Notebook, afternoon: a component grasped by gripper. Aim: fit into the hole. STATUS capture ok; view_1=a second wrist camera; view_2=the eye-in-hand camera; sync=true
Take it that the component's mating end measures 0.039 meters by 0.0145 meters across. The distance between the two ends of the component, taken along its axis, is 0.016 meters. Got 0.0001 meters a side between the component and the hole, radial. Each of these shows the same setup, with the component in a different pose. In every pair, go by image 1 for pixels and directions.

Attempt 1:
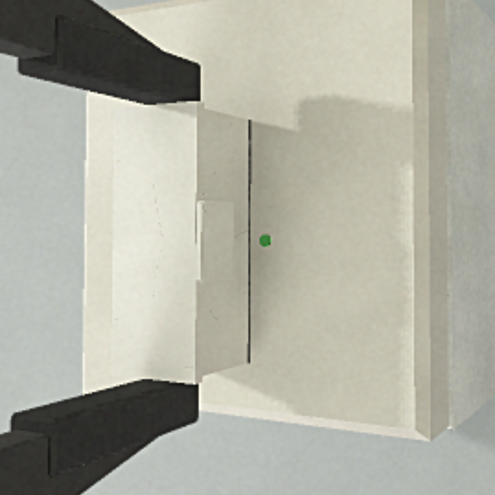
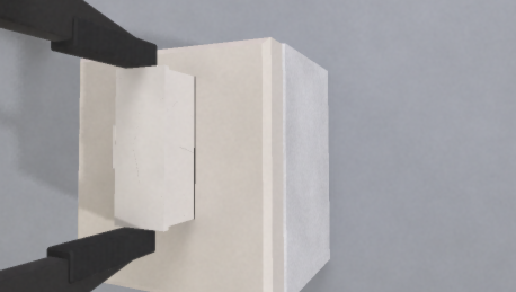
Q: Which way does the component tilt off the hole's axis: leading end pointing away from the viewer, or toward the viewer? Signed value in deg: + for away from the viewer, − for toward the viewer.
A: 0

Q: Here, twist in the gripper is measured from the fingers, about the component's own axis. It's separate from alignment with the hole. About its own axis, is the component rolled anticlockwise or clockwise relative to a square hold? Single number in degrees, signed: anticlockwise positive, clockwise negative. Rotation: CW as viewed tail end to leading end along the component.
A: 0

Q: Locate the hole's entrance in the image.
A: [211, 240]

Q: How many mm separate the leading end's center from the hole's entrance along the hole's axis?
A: 0.2 mm

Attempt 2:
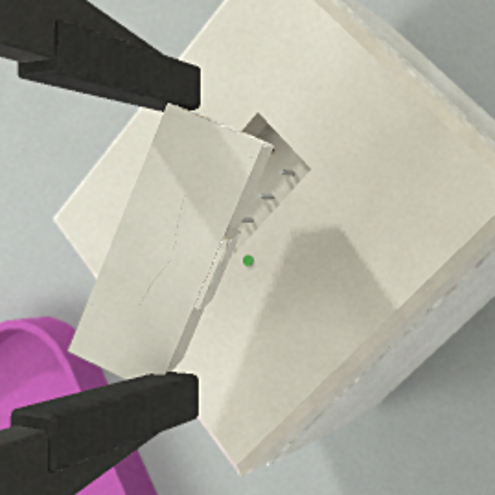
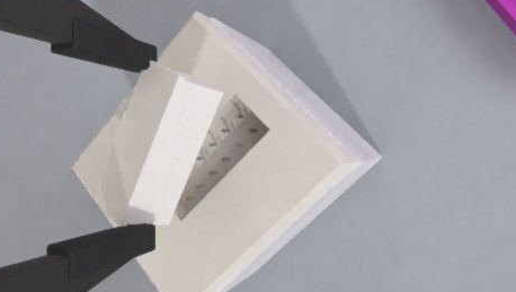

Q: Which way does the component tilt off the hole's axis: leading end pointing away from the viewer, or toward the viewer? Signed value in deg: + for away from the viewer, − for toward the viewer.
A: 19

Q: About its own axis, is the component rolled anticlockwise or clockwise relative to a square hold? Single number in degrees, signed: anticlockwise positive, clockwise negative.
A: -24

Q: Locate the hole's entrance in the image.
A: [214, 219]

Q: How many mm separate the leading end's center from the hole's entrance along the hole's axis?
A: 12.1 mm

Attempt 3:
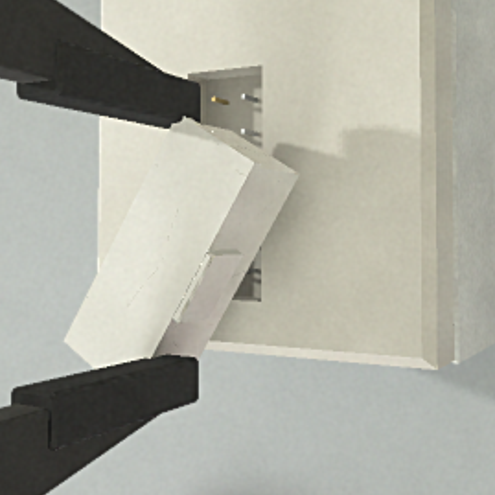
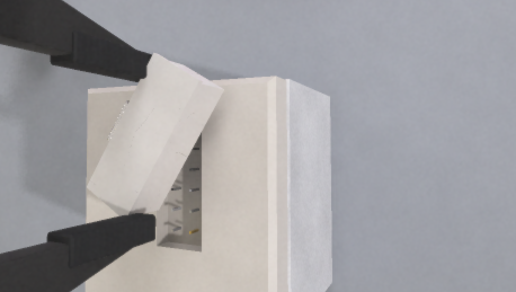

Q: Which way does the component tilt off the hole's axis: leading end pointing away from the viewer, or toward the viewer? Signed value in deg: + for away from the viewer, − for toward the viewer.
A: 0

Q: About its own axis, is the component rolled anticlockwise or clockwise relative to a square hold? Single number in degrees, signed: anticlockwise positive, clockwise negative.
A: -31

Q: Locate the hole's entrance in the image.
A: [223, 183]

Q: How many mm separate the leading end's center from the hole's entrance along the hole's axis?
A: 4.0 mm

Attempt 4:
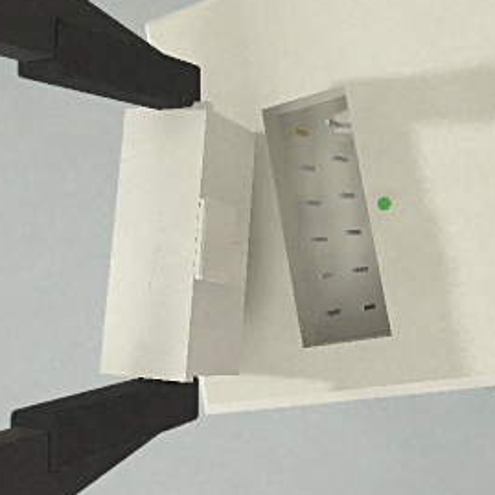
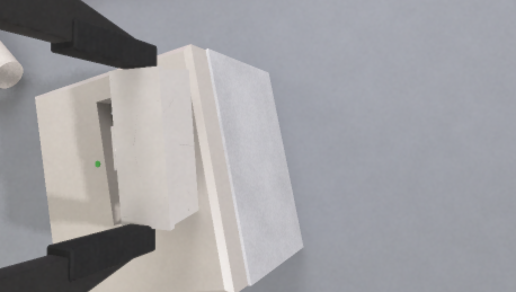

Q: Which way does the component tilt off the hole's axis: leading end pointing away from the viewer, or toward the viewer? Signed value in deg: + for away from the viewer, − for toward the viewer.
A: 0

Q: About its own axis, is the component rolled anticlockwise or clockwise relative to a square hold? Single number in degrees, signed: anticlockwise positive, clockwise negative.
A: 0

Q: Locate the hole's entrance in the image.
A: [323, 217]

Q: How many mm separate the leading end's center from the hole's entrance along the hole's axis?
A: 2.9 mm

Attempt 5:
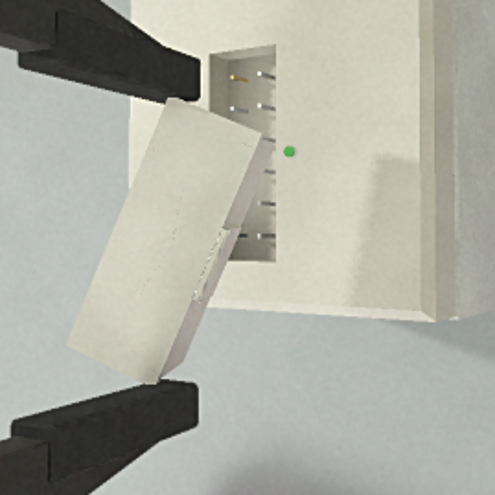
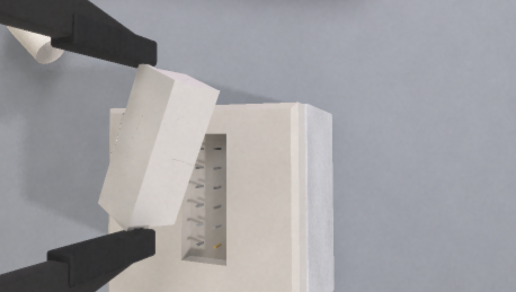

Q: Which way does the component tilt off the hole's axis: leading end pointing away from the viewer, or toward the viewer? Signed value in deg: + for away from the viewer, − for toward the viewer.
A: 22

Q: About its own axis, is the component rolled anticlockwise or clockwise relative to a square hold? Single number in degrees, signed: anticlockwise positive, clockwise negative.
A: -24

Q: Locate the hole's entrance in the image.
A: [241, 154]

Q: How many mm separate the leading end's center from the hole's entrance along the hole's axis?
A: 16.0 mm

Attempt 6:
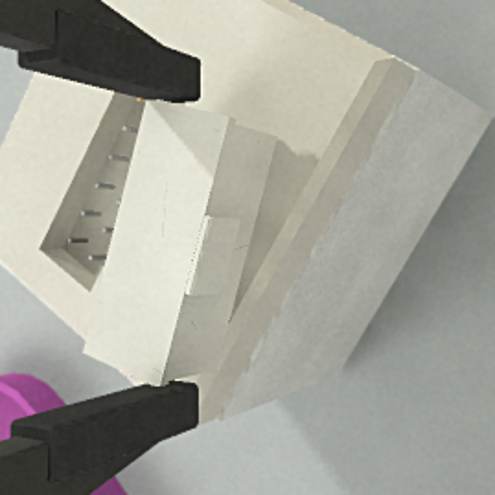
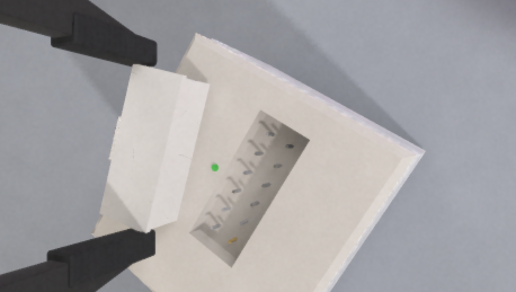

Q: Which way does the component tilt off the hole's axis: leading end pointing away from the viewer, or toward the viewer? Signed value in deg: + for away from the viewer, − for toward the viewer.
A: 0

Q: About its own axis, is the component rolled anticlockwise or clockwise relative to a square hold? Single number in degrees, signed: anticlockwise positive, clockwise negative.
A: -16

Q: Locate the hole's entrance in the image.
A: [109, 179]

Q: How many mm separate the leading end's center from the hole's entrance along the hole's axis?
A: 0.6 mm
